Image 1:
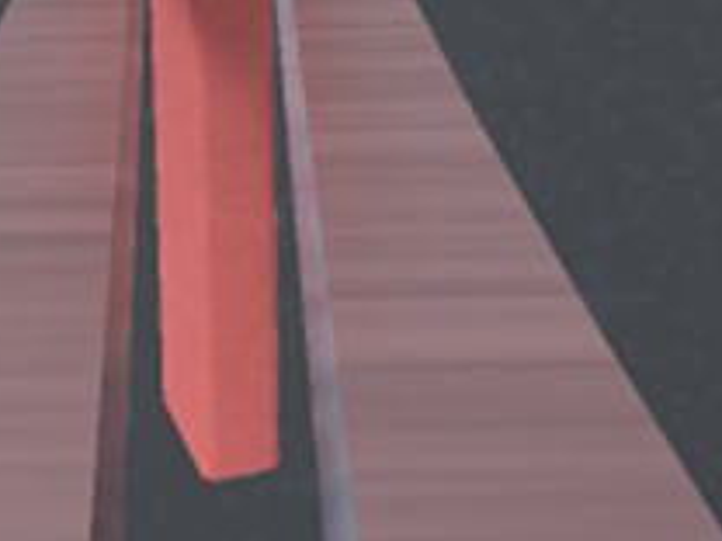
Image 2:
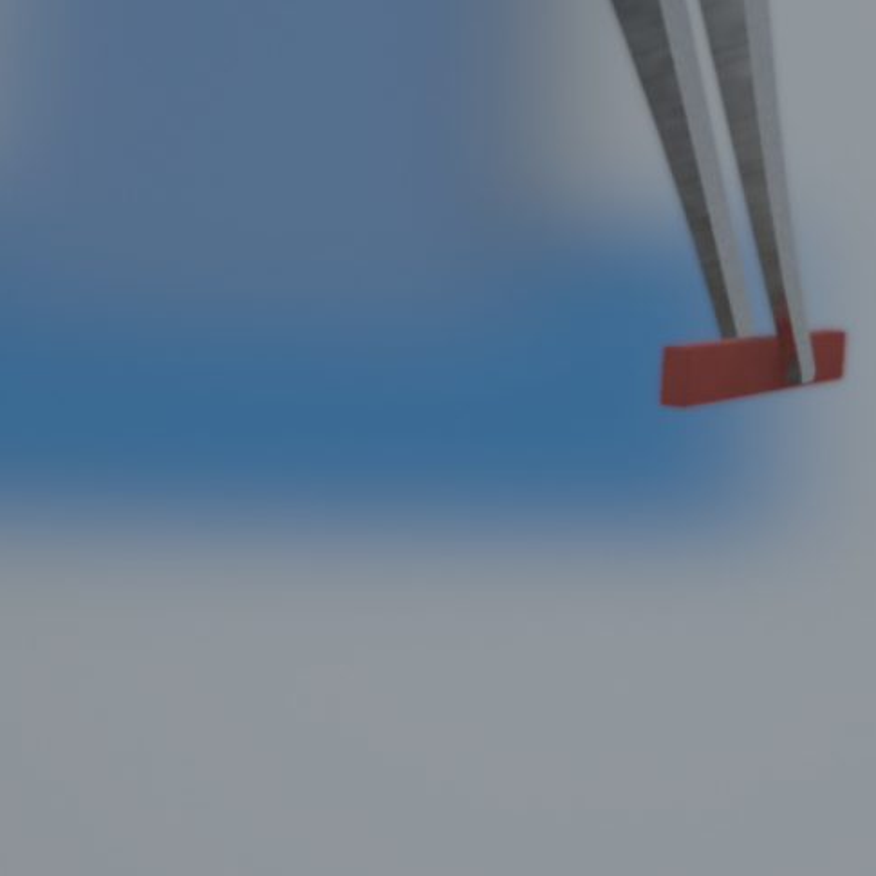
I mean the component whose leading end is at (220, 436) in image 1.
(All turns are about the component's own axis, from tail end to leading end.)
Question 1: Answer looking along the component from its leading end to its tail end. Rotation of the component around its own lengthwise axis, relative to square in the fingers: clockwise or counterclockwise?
Clockwise
